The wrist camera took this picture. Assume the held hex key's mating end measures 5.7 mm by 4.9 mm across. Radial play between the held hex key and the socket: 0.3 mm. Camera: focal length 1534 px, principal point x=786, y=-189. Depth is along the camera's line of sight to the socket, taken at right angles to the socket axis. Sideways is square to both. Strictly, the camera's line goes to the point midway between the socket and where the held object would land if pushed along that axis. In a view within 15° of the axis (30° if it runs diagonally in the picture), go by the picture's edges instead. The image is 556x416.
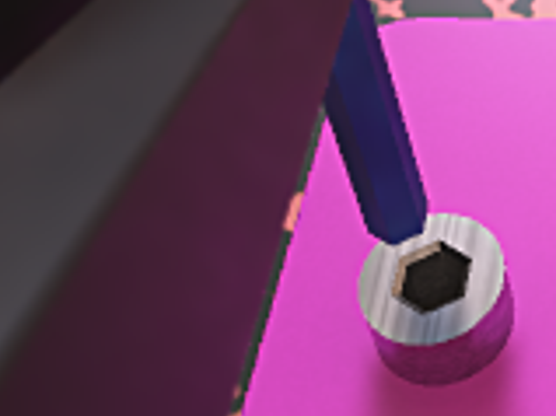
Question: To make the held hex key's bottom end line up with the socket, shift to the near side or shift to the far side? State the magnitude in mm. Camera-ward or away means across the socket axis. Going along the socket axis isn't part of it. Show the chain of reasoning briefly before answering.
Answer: Lower end at x=399, y=220, socket at x=431, y=277
Gap along the axis ≈ 7.5 mm
Pushed straight in, it lands at x=413, y=264
Its miss has a component of 18.2 px to the far side
Scale that way ≈ 9.4 px/mm
Offset = 18.2 / 9.4 = 1.9 mm
Answer: Near side, 1.9 mm
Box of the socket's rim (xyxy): [399, 248, 463, 306]
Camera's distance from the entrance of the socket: 15.0 cm
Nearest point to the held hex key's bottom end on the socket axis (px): x=418, y=233
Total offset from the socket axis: 2.3 mm
